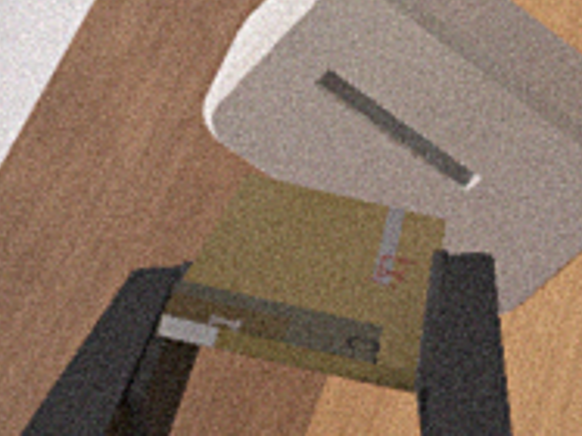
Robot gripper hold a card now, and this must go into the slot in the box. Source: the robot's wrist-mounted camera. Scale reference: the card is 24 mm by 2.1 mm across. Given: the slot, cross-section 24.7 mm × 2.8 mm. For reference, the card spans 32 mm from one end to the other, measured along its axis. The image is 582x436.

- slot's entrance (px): [398, 131]
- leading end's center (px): [345, 204]
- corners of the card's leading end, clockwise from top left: [247, 172], [446, 219], [441, 236], [242, 189]
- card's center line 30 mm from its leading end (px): [297, 342]
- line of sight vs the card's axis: 23.1°
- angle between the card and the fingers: 20.7°
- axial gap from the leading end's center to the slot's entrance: 14.2 mm
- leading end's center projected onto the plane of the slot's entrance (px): [369, 120]
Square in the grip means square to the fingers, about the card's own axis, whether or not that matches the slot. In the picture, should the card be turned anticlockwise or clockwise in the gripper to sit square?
anticlockwise
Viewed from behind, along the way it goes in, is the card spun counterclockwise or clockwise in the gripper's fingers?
clockwise
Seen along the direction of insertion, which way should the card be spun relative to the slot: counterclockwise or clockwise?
It should be spun clockwise.
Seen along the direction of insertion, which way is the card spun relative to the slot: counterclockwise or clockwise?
It's spun counterclockwise.
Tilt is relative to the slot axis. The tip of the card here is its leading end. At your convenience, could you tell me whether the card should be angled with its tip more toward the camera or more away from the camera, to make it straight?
Toward
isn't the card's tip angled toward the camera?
no
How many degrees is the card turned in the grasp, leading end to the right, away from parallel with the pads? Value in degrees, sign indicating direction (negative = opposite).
-3.8
